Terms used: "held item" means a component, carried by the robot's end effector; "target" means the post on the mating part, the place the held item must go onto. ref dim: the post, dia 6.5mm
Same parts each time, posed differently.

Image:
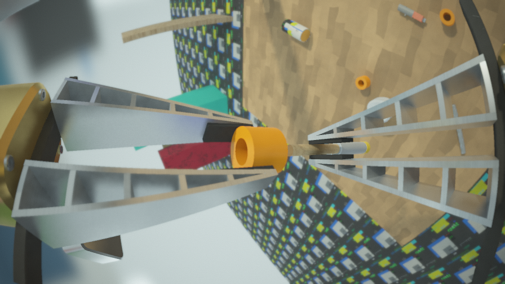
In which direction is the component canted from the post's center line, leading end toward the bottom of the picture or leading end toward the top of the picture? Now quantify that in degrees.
0°

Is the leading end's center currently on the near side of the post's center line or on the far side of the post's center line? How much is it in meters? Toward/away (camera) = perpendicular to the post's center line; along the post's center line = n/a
0.000 m

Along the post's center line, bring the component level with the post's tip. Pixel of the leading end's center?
(289, 150)

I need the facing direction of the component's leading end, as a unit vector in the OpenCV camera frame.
[0.86, 0.00, 0.50]

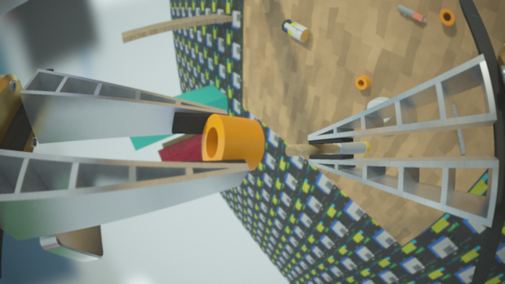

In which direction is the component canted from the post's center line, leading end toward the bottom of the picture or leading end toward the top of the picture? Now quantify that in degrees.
Down, 3°

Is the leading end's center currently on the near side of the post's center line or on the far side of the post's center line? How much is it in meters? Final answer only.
Near side, 0.003 m

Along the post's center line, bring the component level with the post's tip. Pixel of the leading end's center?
(292, 144)

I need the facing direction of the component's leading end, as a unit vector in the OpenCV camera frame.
[0.82, 0.06, 0.57]

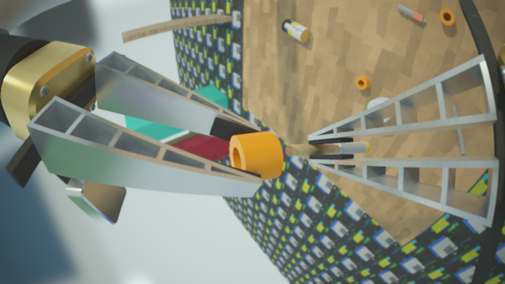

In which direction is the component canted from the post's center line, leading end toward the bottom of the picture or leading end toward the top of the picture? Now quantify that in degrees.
Up, 7°

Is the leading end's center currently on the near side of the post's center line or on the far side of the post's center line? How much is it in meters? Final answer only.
Near side, 0.001 m

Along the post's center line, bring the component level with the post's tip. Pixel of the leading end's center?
(290, 153)

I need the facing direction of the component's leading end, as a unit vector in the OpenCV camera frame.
[0.92, -0.13, 0.36]

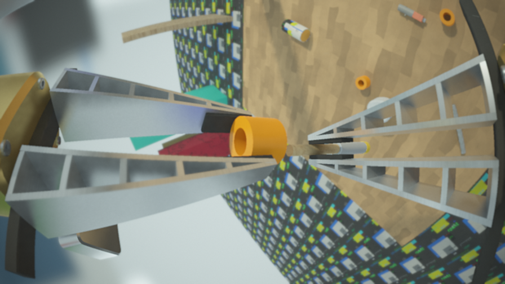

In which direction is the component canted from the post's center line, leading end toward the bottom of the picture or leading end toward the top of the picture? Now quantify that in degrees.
0°

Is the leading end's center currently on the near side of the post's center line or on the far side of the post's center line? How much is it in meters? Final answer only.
Near side, 0.001 m

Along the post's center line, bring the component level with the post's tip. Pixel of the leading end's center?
(289, 141)

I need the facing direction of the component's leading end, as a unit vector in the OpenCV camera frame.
[0.86, 0.00, 0.50]

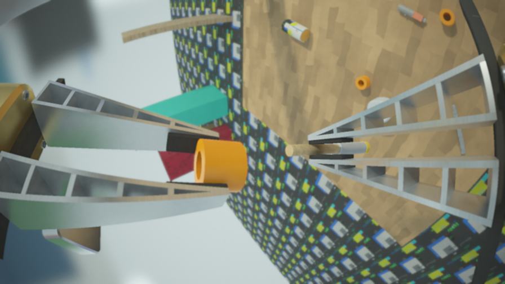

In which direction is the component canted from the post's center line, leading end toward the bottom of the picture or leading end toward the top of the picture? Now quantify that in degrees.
Down, 5°

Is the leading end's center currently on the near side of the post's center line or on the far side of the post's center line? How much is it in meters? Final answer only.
Far side, 0.003 m

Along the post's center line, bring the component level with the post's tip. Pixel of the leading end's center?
(286, 163)

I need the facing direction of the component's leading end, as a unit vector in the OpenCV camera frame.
[0.89, 0.08, 0.44]

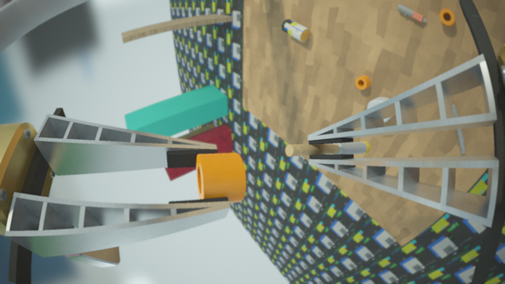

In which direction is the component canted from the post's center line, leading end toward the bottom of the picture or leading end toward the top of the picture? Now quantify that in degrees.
0°

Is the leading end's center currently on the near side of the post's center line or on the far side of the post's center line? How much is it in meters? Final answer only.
Far side, 0.005 m

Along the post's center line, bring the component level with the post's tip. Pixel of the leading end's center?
(285, 172)

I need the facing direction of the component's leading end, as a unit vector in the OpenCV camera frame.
[0.92, -0.02, 0.38]

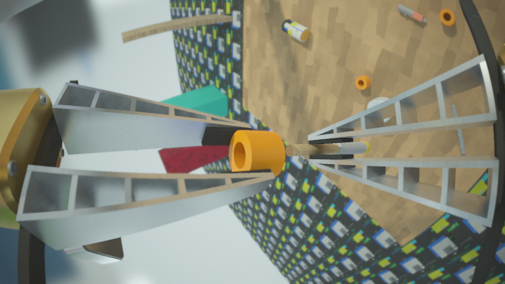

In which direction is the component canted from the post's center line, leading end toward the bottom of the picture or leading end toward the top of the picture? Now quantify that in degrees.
0°

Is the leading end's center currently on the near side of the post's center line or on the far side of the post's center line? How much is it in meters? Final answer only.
Far side, 0.002 m

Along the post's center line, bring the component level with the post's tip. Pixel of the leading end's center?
(287, 153)

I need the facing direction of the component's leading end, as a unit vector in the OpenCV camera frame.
[0.86, 0.00, 0.50]

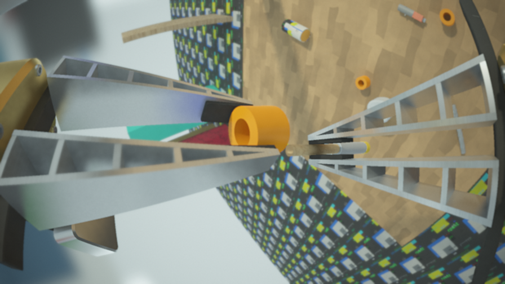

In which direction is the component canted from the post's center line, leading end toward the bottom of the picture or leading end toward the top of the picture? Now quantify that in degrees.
Up, 7°

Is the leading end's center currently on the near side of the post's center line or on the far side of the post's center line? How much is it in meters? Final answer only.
Near side, 0.003 m

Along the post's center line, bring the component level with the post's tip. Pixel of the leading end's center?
(292, 130)

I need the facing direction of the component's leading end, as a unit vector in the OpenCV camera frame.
[0.81, -0.11, 0.57]
